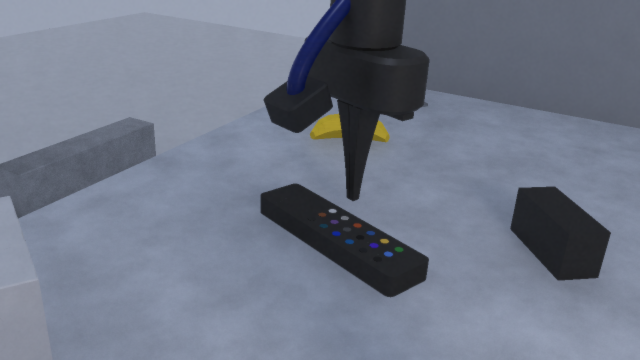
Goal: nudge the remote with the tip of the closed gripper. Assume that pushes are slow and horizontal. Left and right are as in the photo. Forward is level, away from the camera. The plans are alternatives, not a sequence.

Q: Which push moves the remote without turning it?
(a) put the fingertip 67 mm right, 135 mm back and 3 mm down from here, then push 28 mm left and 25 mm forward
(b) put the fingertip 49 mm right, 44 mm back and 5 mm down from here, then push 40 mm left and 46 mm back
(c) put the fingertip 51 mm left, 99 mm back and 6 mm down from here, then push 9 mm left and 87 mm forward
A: (a)
